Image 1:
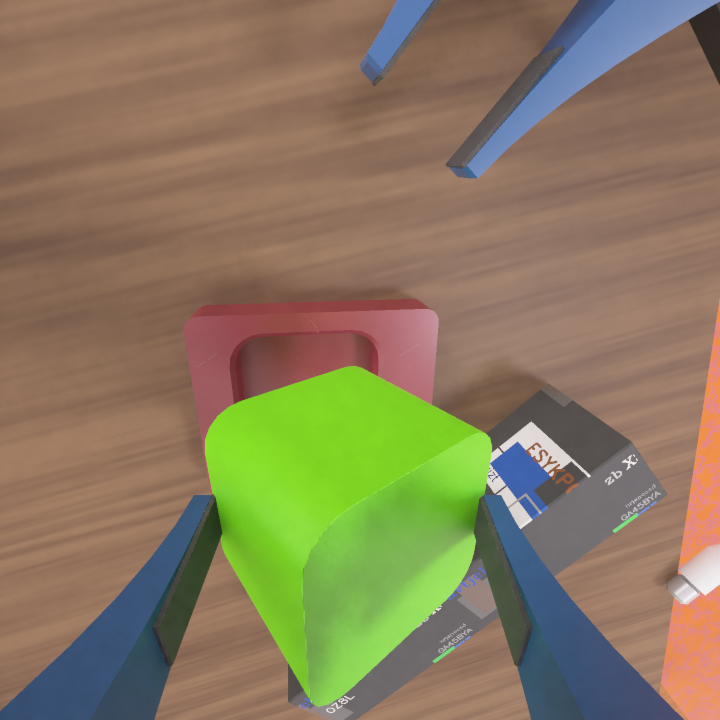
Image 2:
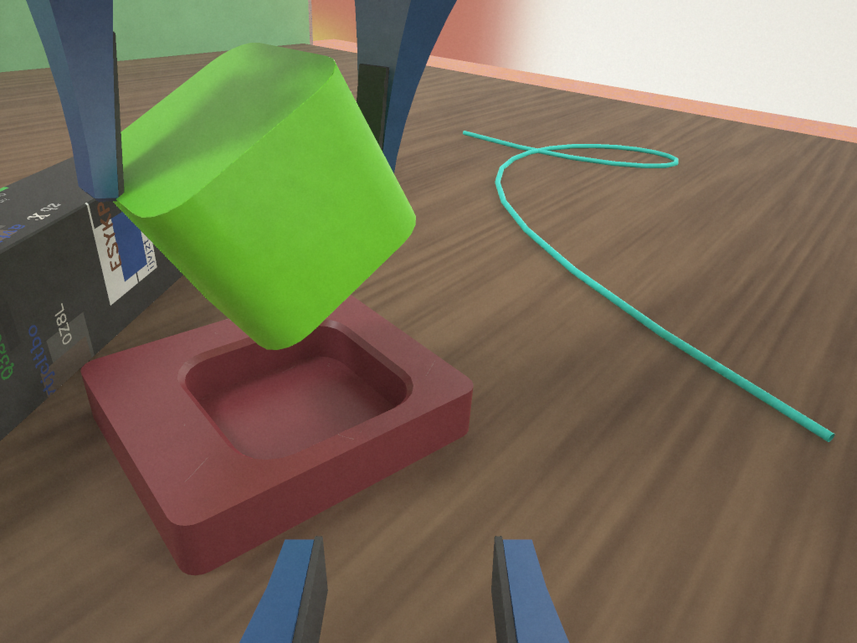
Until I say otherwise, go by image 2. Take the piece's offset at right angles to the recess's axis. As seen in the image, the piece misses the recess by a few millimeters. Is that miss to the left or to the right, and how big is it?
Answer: To the right, 4 mm

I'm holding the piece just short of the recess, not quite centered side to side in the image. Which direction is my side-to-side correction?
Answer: Leftward.

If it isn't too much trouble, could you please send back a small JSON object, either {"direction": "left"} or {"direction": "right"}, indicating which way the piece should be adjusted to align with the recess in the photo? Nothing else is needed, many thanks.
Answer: {"direction": "left"}

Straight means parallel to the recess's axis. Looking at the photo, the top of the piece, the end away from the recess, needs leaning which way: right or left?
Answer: right

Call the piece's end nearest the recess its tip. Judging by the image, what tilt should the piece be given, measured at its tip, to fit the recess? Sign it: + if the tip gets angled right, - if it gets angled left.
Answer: -28°

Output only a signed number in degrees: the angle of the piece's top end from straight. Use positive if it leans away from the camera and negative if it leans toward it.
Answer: -13
